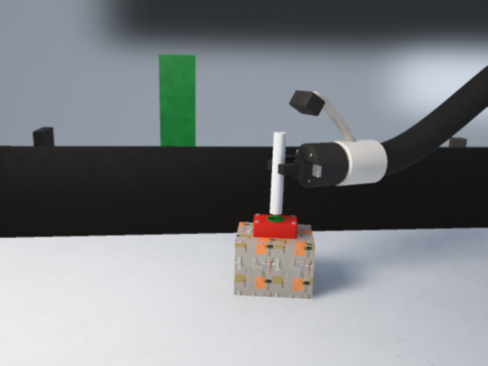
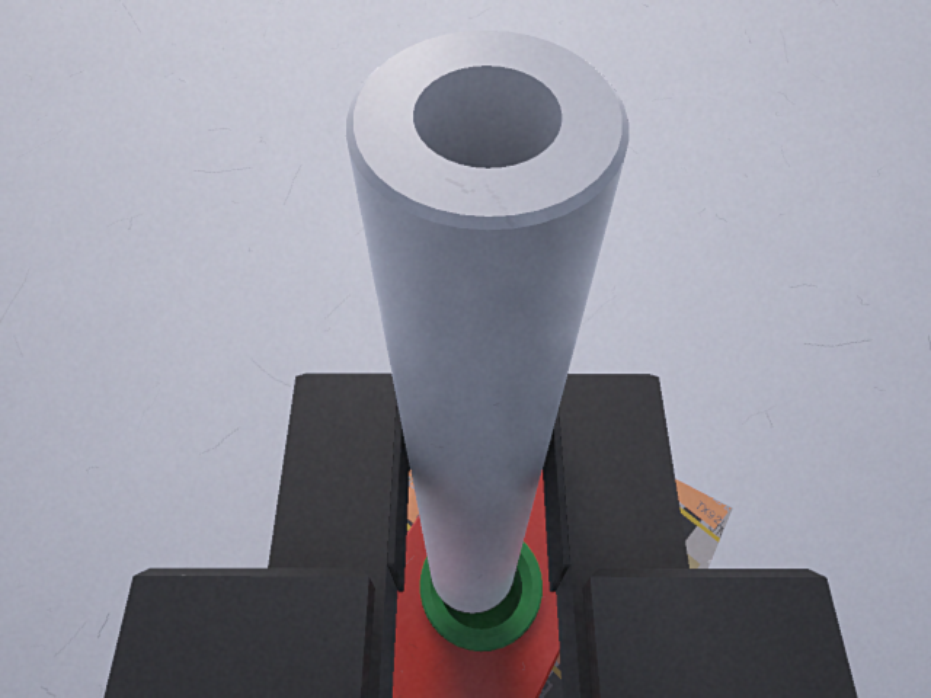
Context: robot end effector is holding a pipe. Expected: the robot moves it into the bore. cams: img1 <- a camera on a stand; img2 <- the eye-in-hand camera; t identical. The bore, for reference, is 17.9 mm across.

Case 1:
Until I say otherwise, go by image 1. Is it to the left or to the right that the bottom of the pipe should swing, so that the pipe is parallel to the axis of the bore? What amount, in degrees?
right, 1°
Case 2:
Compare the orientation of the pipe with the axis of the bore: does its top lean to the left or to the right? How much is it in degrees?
right, 1°
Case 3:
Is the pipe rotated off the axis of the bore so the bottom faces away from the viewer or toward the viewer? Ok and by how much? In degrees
toward, 1°
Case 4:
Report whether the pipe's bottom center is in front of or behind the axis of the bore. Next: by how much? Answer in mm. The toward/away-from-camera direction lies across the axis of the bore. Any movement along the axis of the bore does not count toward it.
in front, 2 mm
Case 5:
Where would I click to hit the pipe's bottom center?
(275, 212)
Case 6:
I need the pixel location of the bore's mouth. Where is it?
(275, 218)
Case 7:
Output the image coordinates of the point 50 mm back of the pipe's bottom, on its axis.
(277, 179)
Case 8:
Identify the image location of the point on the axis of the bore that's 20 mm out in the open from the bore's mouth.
(276, 204)
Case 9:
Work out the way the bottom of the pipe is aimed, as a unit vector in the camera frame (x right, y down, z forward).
[-0.04, 0.97, 0.23]
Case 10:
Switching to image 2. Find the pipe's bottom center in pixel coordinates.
(472, 568)
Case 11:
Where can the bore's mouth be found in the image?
(481, 583)
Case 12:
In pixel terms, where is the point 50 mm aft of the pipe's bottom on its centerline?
(475, 486)
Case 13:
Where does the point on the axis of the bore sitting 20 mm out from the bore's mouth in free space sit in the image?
(482, 558)
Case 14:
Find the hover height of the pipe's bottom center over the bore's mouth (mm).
8 mm
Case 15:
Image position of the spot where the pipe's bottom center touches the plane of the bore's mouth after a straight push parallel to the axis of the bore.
(472, 578)
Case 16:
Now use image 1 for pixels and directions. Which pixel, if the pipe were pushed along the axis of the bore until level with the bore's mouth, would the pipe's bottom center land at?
(275, 218)
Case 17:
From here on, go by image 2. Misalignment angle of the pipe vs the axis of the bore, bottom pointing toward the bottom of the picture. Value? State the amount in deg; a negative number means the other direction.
-1
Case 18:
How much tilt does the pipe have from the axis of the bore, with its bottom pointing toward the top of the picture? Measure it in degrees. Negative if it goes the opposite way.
1
